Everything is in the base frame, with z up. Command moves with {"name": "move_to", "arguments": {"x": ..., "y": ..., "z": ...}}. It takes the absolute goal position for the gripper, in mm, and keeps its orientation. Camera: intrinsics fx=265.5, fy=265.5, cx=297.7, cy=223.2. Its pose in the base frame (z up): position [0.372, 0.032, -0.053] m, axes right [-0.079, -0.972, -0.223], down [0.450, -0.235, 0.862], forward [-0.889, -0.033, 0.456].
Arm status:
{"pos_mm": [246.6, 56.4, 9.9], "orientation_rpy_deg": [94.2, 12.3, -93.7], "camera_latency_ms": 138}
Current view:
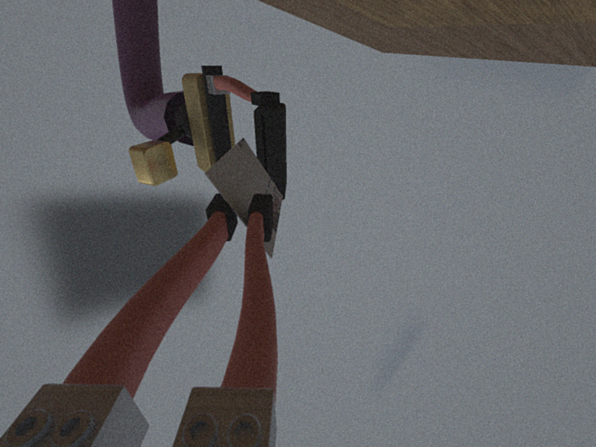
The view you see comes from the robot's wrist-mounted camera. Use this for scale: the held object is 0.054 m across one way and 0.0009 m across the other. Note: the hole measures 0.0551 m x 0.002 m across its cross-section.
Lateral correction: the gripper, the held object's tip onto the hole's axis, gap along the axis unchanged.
{"name": "move_to", "arguments": {"x": 247.2, "y": 59.4, "z": 3.1}}
